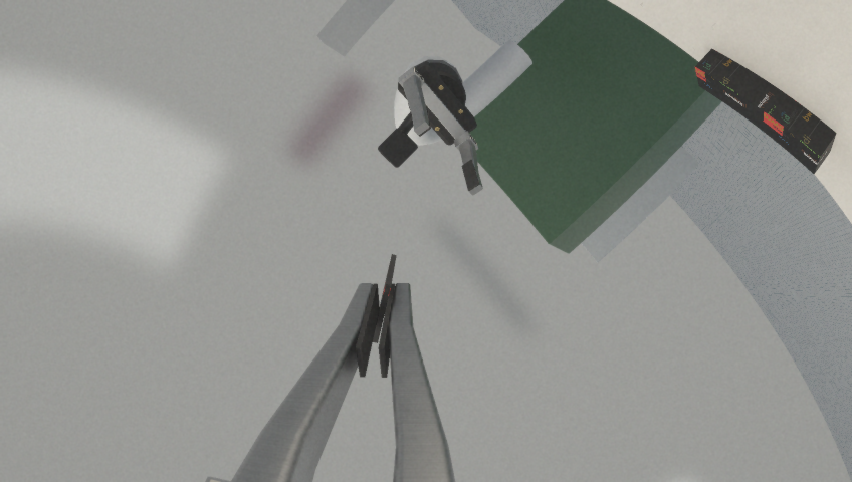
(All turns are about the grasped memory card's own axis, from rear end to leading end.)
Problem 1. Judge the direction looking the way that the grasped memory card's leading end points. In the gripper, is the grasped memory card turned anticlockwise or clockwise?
clockwise
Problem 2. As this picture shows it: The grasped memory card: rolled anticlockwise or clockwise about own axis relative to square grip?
clockwise
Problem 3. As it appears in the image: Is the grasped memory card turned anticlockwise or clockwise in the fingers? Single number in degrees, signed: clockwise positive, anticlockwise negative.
+15
